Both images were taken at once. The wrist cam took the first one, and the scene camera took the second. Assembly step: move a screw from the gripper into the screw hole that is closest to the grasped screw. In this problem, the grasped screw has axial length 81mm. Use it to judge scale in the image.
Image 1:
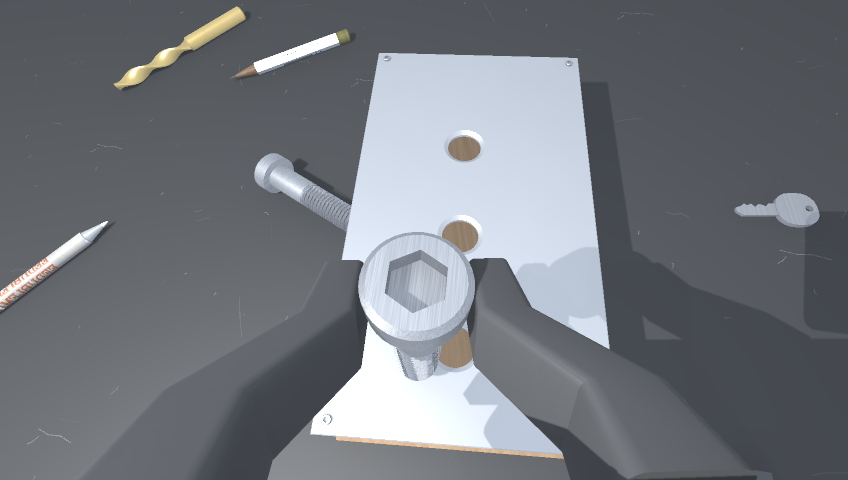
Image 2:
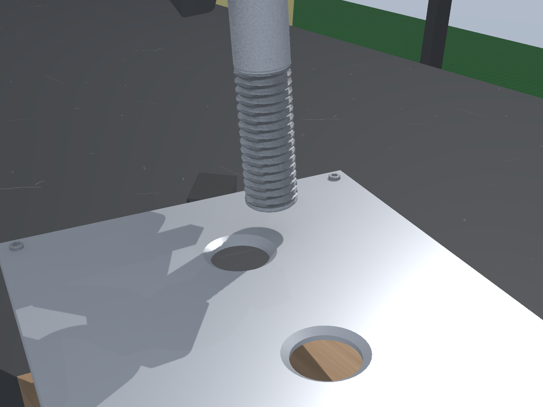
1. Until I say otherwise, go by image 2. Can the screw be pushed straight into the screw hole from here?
Not yet. Tilt the screw's rear end 2 degrees right and 2 degrees away from the camera, pivoting on its leading end. Shift the screw 10 mm left and 13 mm towards the camera. Then slide it straight in.
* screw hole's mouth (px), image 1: (454, 345)
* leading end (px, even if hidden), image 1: (417, 360)
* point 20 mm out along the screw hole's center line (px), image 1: (456, 334)
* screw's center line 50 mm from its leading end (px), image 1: (417, 323)
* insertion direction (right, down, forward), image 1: [0.03, 0.43, 0.90]
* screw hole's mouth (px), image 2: (239, 251)
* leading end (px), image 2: (271, 200)
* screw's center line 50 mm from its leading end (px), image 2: (260, 34)
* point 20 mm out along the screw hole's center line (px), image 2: (237, 188)
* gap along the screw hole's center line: 10 mm
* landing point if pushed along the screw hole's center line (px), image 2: (272, 228)
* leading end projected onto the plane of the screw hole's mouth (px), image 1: (419, 364)
